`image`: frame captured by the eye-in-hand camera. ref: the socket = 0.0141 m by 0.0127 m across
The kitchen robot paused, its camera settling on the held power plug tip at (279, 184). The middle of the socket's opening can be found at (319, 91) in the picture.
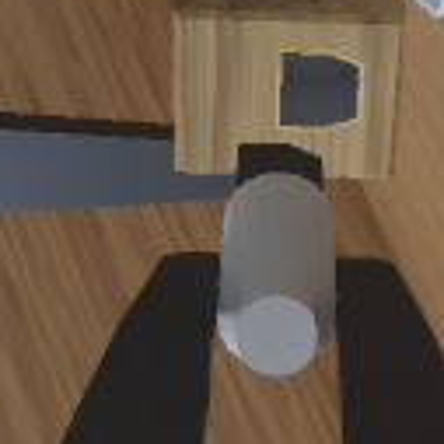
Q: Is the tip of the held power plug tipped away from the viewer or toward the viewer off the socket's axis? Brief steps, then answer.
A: If it were straight, the held power plug would be seen about 37° from end-on
It's seen about 29° from end-on
Its back end leans 37 - 29 = 8° toward the viewer, so its tip points away from the viewer
=> away
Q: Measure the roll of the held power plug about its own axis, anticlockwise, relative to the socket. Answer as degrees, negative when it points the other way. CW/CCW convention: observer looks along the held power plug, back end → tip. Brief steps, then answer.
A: Across its tip, its midline runs from (238, 183) to (320, 185)
Matched to the socket, that would run from (238, 183) to (320, 185)
So it's rolled about 0°
=> 0
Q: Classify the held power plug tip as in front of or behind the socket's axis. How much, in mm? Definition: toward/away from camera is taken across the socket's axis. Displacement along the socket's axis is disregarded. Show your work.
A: Tip at (279, 184), socket at (319, 91)
Gap along the axis ≈ 24.8 mm
Pushed straight in, it lands at (282, 91)
Its miss has a component of 1.4 px away from the viewer
Scale that way ≈ 5.19 px/mm
Offset = 1.4 / 5.19 = 0.3 mm
=> 0.3 mm behind
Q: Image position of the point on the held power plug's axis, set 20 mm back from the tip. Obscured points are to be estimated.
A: (278, 255)
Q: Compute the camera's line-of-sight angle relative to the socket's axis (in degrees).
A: 33
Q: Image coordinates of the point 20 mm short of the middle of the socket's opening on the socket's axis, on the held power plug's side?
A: (320, 164)
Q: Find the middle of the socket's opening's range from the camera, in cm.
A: 24.4 cm
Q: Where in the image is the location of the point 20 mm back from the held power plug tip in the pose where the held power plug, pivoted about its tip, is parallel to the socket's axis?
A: (276, 272)
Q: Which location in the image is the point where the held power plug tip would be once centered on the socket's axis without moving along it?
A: (320, 183)
